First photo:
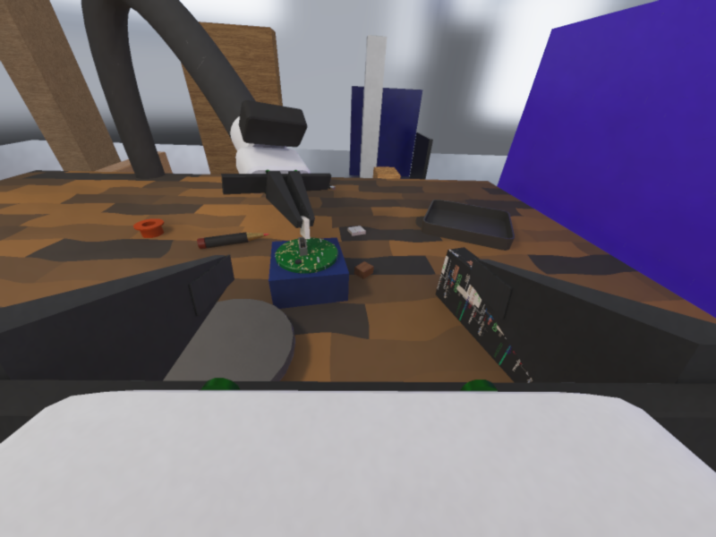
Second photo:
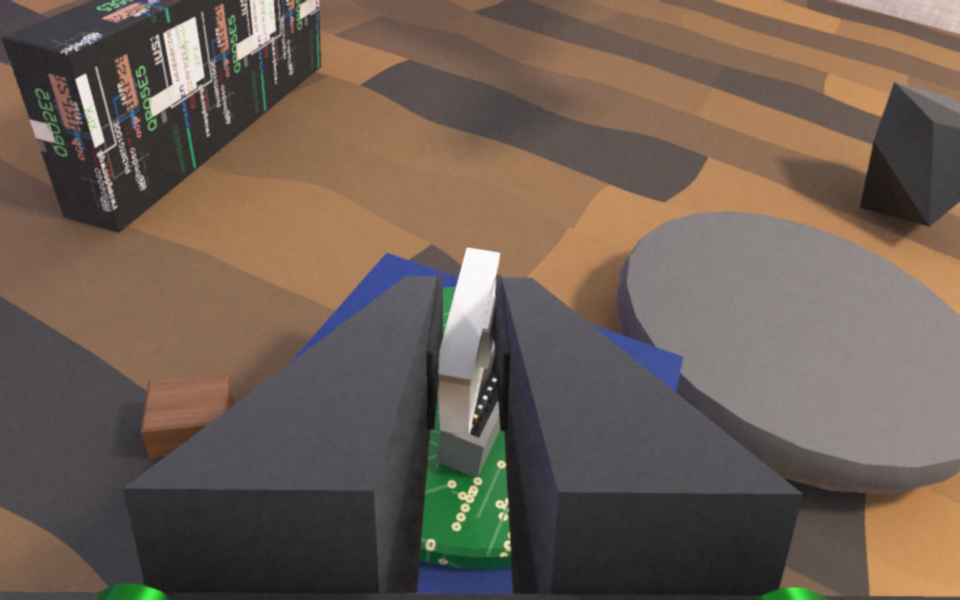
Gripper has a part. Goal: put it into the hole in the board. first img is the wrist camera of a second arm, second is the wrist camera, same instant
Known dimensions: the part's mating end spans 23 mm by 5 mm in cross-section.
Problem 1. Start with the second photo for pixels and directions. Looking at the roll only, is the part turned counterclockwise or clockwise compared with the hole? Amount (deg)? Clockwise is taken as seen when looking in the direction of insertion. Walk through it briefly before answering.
Across its lower end, its midline runs from (454, 373) to (481, 378)
Matched to the hole, that would run from (455, 371) to (480, 381)
So it's rolled about 12° counterclockwise
Answer: 12° counterclockwise
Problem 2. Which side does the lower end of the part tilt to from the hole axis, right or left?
Right
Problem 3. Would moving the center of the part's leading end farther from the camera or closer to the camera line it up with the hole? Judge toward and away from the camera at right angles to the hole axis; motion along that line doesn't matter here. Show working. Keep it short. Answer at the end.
The second photo: lower end at (467, 376), hole at (488, 387)
The first photo: lower end at (305, 236), hole at (302, 242)
Let g be the gap along the axis, d the offset away from the second photo's camera, and s the offset to the right in the second photo
s ≈ -4.1 mm
In the second photo it looks 1.3 mm out along the axis: 0.67 g + 0.74 d + 0.02 s = 1.3
In the first photo it looks 6.2 mm out along the axis: 0.88 g - 0.47 d - 0.12 s = 6.2
Solving: g = 5.0 mm, d = -2.7 mm
Answer: Farther
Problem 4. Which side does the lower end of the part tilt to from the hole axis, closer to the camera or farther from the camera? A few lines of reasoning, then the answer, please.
Lower end at (467, 376)
20 mm back along its center line: (468, 312)
If it were straight, that would be at (482, 292)
The difference has a component of 18.6 px closer to the camera
At about 4.14 px/mm, that's 18.6 / 4.14 = 4.5 mm
Its tail end leans asin(4.5 / 20) = 13° that way, so its lower end points farther from the camera
Answer: Farther
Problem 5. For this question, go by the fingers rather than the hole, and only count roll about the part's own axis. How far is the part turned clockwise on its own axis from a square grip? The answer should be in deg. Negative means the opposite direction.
11
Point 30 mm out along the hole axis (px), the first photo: (300, 217)
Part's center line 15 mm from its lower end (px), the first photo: (304, 223)
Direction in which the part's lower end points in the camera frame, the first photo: [-0.01, 0.93, 0.36]
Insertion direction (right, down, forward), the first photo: [-0.05, 0.82, 0.57]
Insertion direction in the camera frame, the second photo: [-0.13, 0.74, 0.66]
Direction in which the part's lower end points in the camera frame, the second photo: [-0.02, 0.59, 0.81]
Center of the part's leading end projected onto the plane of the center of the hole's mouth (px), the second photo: (464, 394)
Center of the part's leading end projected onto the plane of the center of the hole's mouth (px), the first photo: (305, 240)
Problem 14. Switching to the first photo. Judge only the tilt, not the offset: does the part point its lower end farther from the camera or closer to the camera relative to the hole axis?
Closer
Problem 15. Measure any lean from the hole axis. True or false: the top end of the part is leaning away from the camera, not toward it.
True
